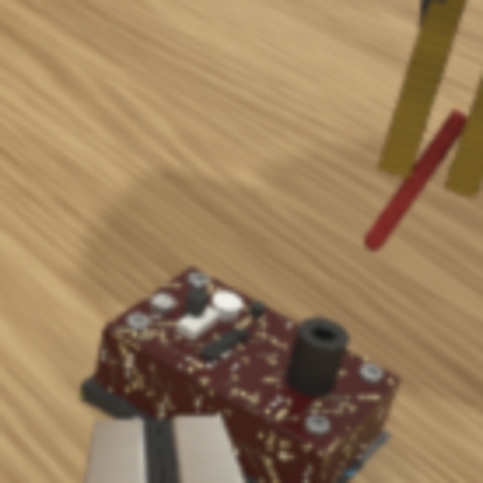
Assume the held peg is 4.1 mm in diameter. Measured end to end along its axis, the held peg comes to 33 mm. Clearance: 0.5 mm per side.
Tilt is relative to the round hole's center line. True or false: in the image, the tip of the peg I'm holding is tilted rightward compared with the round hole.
False

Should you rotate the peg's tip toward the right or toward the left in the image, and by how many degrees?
Toward the right, 16°

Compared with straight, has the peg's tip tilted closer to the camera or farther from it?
Closer to the camera.

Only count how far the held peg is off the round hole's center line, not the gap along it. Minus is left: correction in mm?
-3.6 mm
